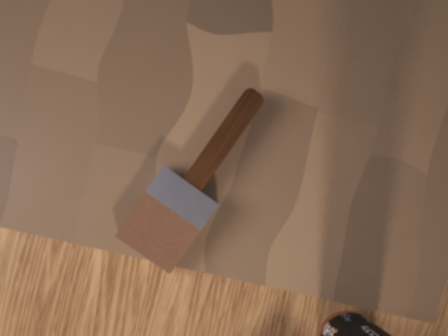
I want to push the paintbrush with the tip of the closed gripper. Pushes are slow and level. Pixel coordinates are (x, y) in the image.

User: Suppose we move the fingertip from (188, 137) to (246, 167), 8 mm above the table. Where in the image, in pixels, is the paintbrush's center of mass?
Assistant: (187, 192)

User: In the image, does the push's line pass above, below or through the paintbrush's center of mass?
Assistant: Above it

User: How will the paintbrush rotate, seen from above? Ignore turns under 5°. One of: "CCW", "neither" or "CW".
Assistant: CW
